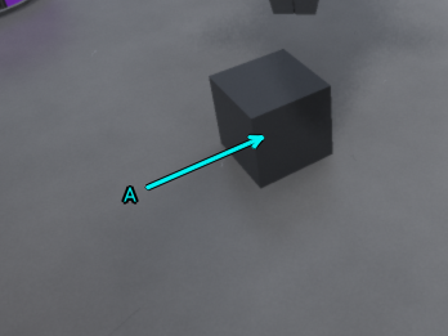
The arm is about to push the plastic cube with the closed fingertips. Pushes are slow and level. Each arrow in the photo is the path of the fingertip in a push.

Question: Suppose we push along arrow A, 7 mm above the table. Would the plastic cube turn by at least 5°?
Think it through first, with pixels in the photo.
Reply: The push goes from (147, 187) to (261, 137).
In the photo, it goes mostly right.
The center of mass is at (272, 116). Projected to the push's height, it's at (274, 132).
The push's line passes through the center of mass.
Pushing right, through the center of mass, slides it with almost no turn.
Answer: No
